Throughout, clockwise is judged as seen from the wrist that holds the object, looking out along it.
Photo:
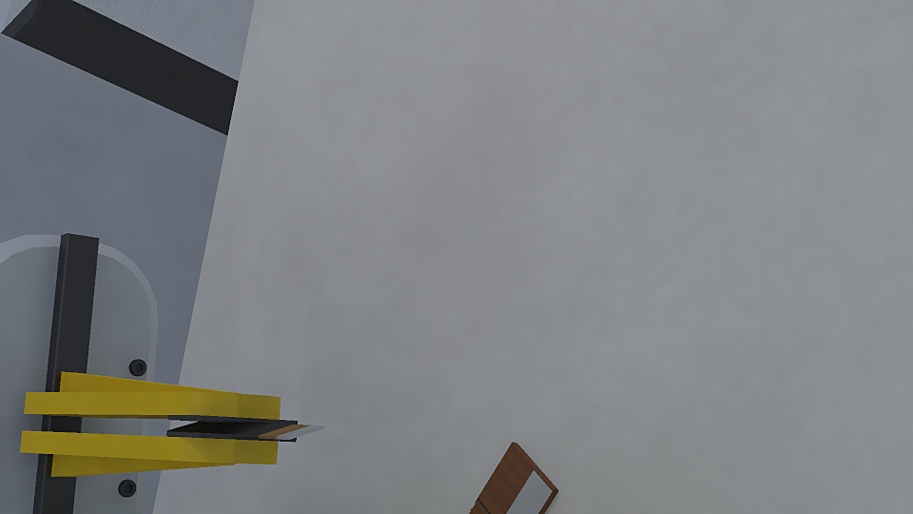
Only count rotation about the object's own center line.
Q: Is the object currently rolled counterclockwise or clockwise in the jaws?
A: clockwise

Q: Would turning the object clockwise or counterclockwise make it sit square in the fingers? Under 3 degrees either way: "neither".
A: counterclockwise
